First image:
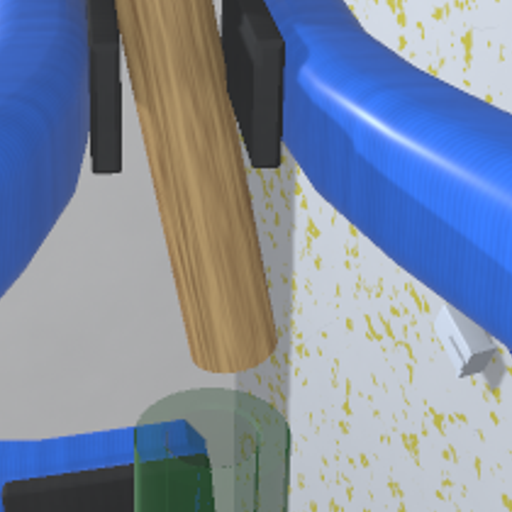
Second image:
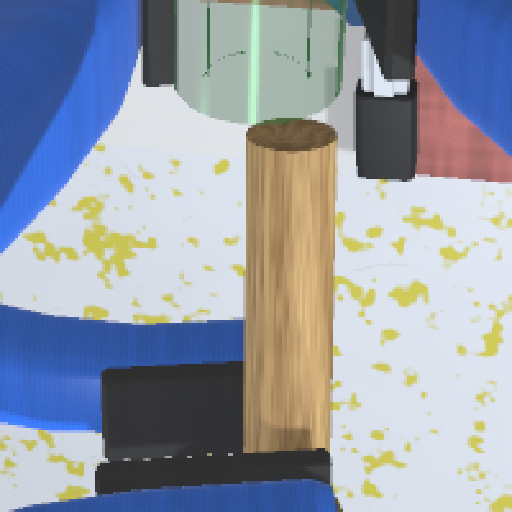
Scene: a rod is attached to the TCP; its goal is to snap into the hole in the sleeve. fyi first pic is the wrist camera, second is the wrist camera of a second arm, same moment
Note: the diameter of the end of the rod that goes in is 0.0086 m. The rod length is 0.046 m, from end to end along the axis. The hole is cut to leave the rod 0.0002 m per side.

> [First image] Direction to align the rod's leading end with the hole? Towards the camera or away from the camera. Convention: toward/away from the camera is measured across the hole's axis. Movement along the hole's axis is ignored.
towards

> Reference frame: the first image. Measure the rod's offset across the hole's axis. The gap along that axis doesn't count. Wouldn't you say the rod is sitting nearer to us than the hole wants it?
No

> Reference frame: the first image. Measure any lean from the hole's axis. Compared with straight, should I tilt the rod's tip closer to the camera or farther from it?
Closer to the camera.

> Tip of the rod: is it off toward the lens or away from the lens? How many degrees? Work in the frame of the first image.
Away from the lens, 2°

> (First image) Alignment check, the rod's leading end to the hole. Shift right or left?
left

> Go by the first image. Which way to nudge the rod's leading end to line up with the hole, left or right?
left

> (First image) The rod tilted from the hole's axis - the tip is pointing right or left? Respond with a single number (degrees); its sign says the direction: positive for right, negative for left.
11

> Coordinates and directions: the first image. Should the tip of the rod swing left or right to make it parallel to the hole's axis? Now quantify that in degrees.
left, 11°
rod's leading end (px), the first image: (234, 346)
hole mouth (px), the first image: (212, 434)
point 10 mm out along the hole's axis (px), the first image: (214, 344)
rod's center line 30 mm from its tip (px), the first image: (176, 63)
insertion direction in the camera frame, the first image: [-0.02, 0.95, 0.32]
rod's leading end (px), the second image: (291, 134)
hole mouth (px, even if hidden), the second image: (257, 79)
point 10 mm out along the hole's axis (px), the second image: (255, 173)
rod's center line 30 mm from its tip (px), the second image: (287, 422)
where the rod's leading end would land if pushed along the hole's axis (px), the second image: (294, 65)
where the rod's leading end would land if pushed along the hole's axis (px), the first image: (232, 410)

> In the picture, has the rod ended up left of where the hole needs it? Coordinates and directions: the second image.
No

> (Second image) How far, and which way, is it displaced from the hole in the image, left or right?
3.3 mm right
